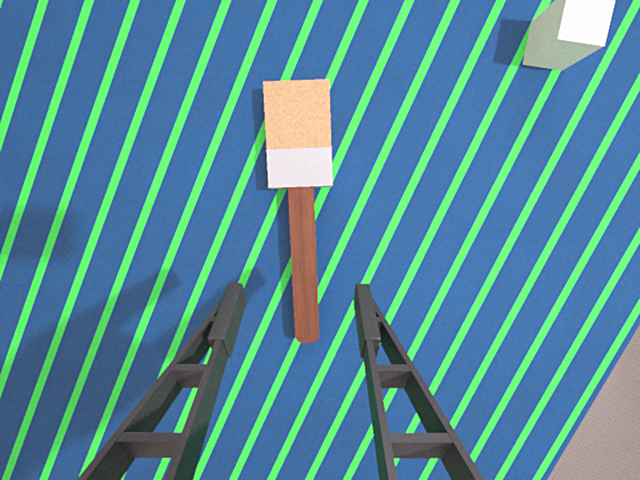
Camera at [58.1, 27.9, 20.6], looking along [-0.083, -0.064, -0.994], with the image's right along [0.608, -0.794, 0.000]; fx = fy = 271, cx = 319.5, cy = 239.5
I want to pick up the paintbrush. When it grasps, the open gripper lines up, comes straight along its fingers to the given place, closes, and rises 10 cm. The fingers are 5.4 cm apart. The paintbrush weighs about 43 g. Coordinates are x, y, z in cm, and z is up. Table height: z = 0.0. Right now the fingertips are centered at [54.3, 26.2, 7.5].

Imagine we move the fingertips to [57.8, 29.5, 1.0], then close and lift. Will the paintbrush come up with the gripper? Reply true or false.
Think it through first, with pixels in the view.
Open fingertips: [262, 200] and [337, 200]
Their height above the table: 1.0 cm
Way in: clear.
The fingers overlap it by 0.5 cm from their tips.
Width at the pads: 1.7 cm
Once gripped, the pads press on it head-on.
Weight: about 43 g
Center of mass: [301, 192]
The pads can hold that.
Answer: true

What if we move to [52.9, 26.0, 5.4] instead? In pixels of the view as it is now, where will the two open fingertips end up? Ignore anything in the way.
[243, 302] and [337, 302]

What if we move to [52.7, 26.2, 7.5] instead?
[227, 316] and [335, 316]
